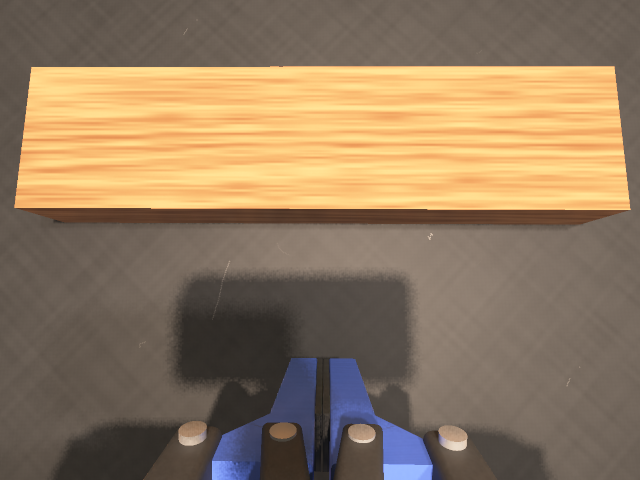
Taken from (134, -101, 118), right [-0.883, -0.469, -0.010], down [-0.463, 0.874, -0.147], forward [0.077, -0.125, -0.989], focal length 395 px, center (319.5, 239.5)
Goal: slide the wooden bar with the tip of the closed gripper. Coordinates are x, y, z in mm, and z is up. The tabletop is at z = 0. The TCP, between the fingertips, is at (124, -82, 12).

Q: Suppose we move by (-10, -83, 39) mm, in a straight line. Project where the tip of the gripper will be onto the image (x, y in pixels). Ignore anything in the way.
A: (580, 38)

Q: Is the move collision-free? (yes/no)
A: yes

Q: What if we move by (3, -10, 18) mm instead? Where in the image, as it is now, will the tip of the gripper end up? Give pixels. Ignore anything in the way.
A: (332, 347)

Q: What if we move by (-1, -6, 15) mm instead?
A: (341, 372)
